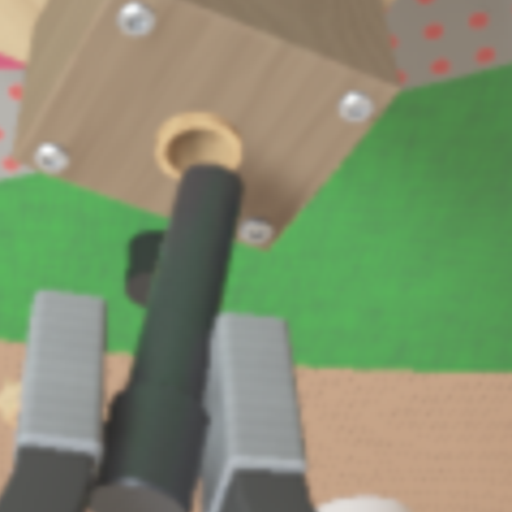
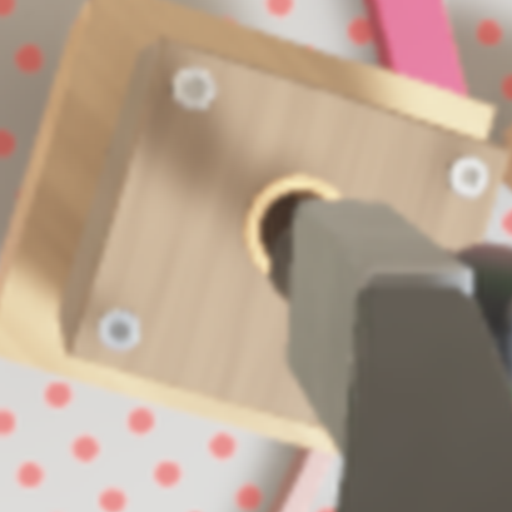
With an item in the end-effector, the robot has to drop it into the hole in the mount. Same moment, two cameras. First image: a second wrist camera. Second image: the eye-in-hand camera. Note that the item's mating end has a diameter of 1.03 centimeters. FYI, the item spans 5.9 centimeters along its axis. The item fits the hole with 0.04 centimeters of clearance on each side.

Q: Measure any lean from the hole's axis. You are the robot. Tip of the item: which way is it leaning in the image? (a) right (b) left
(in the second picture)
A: b

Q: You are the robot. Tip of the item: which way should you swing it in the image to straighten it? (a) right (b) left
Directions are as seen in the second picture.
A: a

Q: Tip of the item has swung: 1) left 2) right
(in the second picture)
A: 1

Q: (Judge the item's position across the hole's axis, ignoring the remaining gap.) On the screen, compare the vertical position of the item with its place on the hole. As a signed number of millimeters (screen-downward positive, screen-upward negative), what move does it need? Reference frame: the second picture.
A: -3.2 mm

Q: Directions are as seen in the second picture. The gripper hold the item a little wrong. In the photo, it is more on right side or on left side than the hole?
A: Left side

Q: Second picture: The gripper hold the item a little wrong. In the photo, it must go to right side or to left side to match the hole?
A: Right side
